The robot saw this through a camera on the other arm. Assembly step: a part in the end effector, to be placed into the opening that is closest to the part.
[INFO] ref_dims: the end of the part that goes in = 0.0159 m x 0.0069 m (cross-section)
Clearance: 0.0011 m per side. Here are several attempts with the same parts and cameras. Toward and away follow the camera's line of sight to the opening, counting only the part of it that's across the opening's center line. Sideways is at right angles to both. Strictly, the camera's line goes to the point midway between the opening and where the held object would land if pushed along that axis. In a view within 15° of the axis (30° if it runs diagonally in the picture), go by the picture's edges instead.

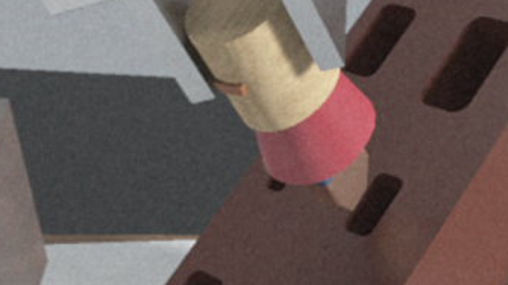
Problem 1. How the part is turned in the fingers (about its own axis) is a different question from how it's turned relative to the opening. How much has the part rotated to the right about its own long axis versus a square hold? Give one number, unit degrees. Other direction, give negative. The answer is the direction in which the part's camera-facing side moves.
-28.6
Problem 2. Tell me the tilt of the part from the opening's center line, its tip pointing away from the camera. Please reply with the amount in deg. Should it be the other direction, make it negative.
-0.7
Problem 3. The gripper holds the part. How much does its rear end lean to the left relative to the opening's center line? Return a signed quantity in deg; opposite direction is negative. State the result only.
-5.0
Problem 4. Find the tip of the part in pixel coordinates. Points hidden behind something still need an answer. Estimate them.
(353, 197)
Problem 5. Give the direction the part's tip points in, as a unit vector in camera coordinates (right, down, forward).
[0.32, 0.62, 0.71]

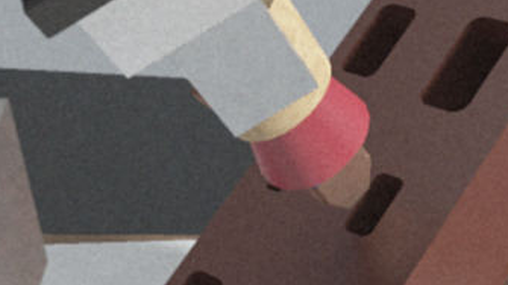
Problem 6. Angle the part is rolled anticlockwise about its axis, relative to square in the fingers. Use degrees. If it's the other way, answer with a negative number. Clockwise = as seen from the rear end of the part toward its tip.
22.6
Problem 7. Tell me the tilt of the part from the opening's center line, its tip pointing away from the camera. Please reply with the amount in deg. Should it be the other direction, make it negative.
0.1
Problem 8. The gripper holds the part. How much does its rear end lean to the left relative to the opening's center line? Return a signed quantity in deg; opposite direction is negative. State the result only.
0.0
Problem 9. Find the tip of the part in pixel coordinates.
(355, 194)
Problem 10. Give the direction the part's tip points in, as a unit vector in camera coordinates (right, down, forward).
[0.38, 0.57, 0.73]

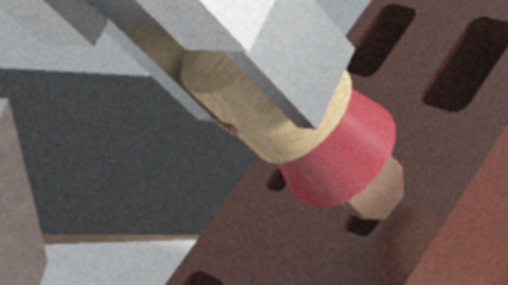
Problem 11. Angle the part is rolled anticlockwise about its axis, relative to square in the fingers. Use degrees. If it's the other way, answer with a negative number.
-20.6
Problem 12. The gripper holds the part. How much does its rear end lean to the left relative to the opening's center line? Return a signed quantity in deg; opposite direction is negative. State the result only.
5.4
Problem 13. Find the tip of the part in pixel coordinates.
(389, 204)
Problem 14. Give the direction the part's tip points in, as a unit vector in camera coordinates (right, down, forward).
[0.47, 0.52, 0.72]
